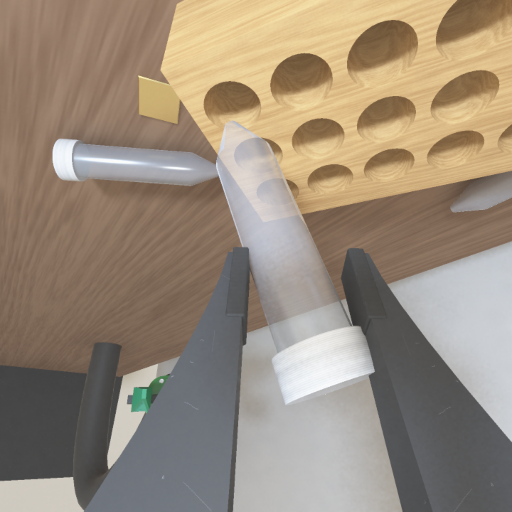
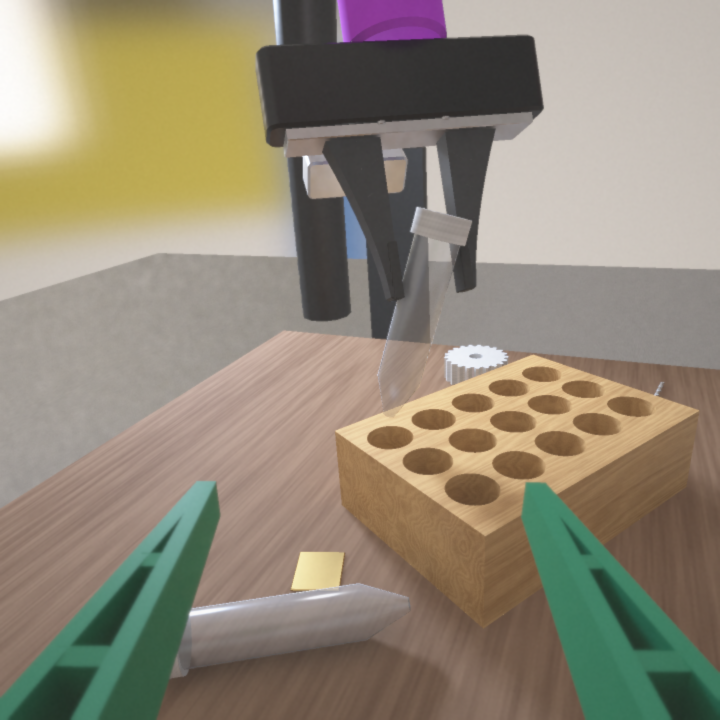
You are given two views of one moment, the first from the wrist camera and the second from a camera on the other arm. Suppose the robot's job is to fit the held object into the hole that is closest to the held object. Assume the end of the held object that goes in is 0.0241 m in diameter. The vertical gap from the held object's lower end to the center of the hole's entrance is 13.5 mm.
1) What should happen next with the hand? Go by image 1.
Tilt the held object's rear end 18° to the left and 3° away from the viewer, pivoting on its leading end. Move the held object 1.1 mm away from the viewer. Then guide it straight in.
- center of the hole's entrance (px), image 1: x=232, y=108
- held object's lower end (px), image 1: x=231, y=126
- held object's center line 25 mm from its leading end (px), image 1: x=246, y=166
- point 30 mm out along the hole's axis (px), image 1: x=228, y=156
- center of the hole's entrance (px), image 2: x=390, y=437
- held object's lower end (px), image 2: x=388, y=415
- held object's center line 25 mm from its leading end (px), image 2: x=400, y=374
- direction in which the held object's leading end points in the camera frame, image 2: [-0.23, 0.93, 0.29]
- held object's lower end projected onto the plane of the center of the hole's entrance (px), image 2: x=389, y=436
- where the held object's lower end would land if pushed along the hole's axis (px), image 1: x=232, y=106
